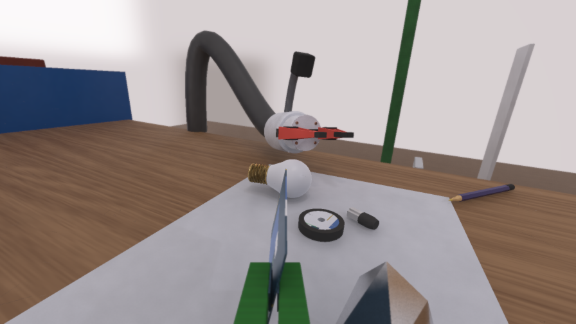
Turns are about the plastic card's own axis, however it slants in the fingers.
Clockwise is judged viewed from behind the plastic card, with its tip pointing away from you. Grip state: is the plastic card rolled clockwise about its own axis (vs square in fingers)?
yes
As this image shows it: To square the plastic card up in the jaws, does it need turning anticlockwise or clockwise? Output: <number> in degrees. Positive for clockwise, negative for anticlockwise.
-11
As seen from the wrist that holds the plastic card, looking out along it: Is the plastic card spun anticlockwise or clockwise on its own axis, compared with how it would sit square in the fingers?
clockwise
